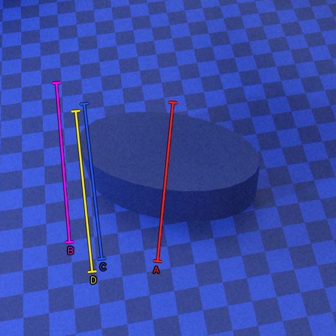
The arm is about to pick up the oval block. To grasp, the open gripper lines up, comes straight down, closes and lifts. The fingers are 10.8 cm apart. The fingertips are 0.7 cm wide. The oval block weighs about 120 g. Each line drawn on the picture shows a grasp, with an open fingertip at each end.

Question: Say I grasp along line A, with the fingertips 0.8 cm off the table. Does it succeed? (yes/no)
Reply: yes
